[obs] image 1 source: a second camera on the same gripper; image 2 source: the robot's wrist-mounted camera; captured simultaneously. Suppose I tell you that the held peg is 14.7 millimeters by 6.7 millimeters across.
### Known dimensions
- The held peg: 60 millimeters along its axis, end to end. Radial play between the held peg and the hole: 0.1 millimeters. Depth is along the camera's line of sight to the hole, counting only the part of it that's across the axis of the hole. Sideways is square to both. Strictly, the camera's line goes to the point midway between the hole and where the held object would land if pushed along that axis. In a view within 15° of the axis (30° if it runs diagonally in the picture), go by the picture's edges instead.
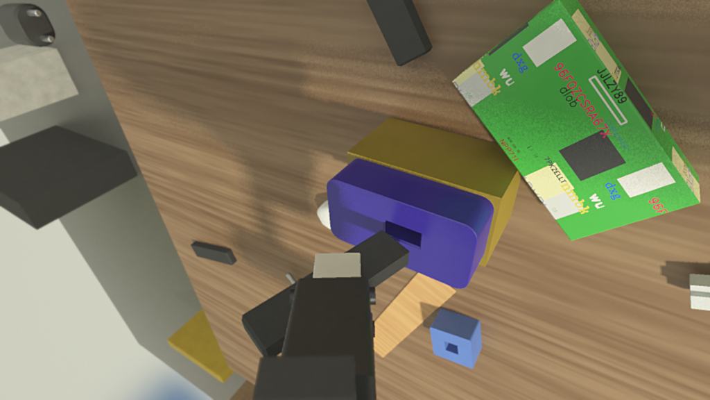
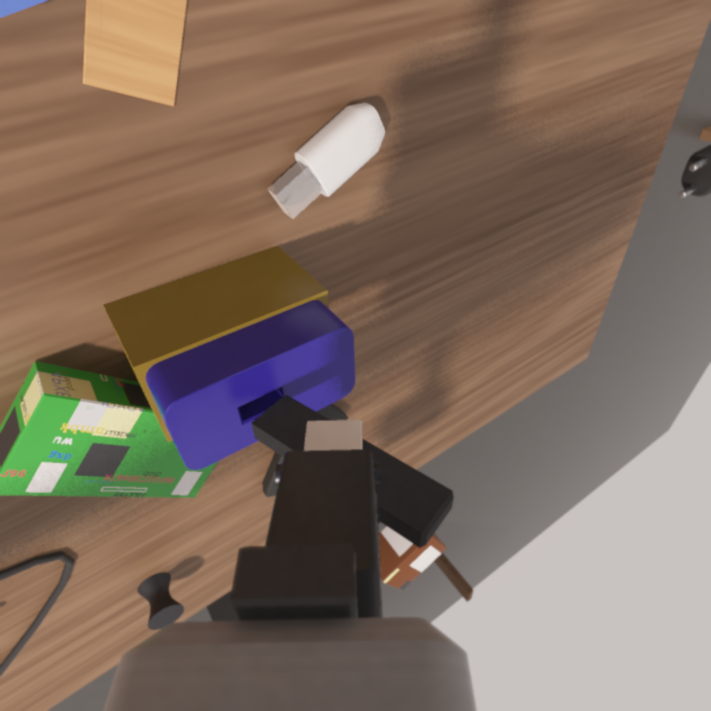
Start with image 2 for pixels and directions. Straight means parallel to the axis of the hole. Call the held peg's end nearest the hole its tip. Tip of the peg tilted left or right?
Left

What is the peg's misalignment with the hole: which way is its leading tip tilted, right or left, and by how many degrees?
Left, 18 degrees

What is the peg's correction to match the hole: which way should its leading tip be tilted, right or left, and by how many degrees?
Right, 18 degrees

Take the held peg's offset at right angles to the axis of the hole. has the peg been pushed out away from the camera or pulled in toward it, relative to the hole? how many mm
pulled in toward the camera, 1 mm
